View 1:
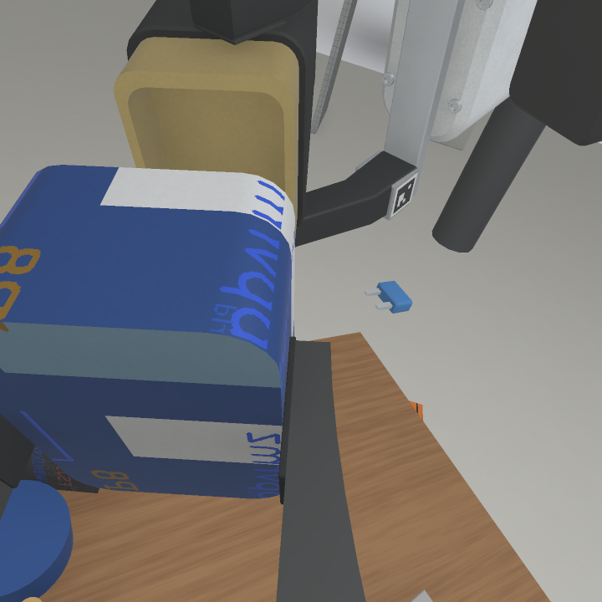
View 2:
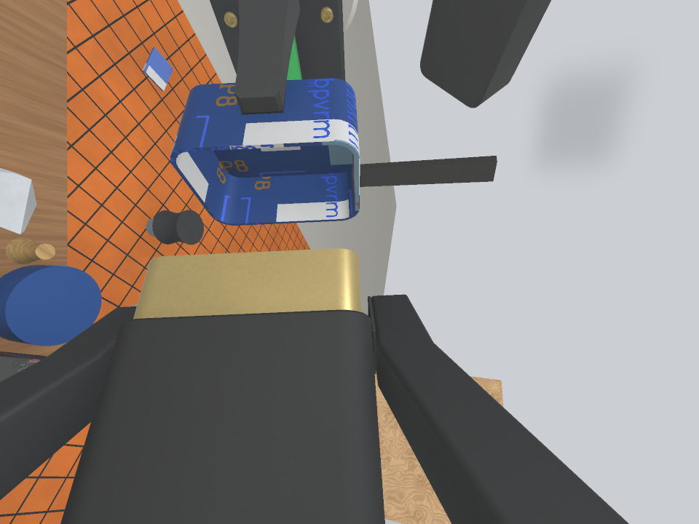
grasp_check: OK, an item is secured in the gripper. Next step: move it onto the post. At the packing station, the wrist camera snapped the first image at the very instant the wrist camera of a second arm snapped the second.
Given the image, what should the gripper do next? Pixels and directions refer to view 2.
It's lined up and straight, so slide it straight on.
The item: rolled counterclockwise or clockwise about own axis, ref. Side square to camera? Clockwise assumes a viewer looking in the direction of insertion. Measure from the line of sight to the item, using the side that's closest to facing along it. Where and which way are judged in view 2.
Clockwise
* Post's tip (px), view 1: (217, 186)
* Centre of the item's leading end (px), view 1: (187, 295)
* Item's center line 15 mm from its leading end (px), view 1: (169, 363)
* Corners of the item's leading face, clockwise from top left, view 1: (11, 161), (295, 173), (294, 377), (123, 368)
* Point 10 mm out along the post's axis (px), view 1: (209, 214)
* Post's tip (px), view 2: (268, 281)
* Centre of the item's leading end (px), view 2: (276, 190)
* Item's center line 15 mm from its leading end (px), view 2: (279, 158)
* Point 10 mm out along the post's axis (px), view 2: (271, 251)
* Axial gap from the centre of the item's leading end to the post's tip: 33.7 mm
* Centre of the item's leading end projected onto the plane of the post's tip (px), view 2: (268, 281)
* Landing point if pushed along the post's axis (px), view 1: (217, 186)
